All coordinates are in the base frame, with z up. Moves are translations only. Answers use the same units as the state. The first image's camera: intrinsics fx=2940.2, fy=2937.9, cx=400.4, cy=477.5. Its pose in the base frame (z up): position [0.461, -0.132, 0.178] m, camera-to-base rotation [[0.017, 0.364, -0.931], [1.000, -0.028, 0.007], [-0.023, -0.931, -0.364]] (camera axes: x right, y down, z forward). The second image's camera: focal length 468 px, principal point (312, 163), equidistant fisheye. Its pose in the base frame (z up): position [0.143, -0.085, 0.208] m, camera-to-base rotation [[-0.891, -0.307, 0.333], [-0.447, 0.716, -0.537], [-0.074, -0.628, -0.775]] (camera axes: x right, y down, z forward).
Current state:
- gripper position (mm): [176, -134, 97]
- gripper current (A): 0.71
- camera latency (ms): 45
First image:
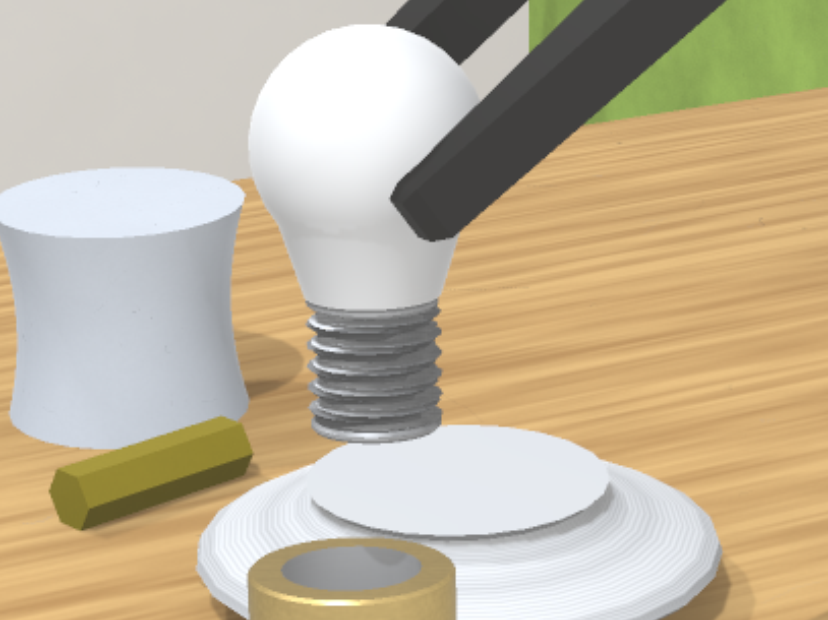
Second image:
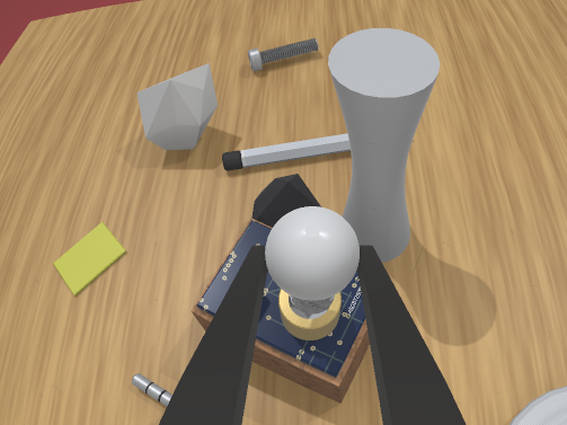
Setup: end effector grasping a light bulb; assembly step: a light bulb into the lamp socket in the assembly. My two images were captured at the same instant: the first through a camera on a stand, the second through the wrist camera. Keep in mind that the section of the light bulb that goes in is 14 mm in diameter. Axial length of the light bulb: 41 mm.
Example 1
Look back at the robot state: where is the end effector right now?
[176, -134, 97]
